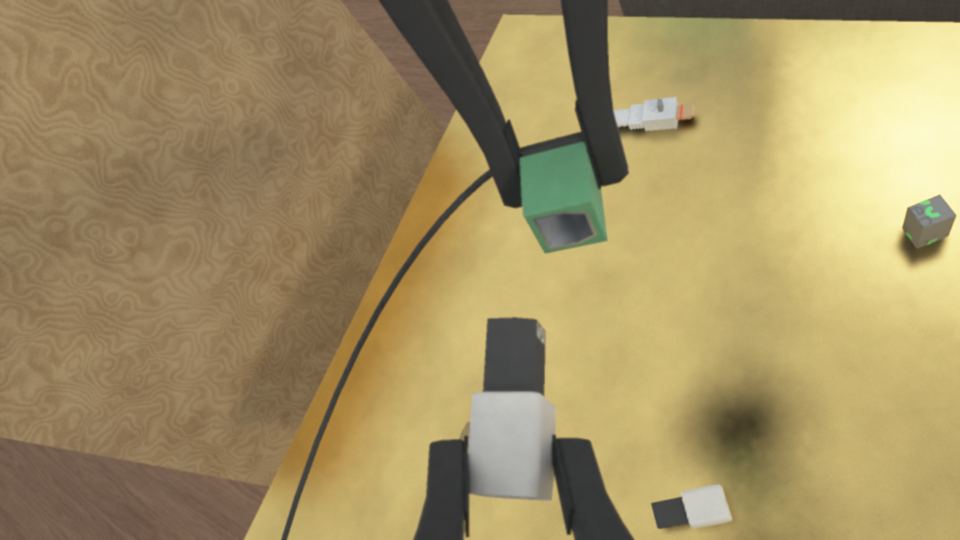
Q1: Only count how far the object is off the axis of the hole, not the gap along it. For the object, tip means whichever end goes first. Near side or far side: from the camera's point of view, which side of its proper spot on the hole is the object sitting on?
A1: Far side

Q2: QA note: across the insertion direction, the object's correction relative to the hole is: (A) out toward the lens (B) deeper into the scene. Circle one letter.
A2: A

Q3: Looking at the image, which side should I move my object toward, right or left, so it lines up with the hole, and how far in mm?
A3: Right, 13.5 mm

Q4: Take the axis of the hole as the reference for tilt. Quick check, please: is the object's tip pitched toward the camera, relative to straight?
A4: Yes

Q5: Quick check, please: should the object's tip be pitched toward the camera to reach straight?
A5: No

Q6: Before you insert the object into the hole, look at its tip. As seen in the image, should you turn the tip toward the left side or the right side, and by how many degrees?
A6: The left side, 4.9 degrees

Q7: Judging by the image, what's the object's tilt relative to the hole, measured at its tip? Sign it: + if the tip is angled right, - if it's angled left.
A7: 4.9°

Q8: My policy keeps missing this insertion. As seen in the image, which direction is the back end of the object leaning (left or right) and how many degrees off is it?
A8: Left, 4.9 degrees
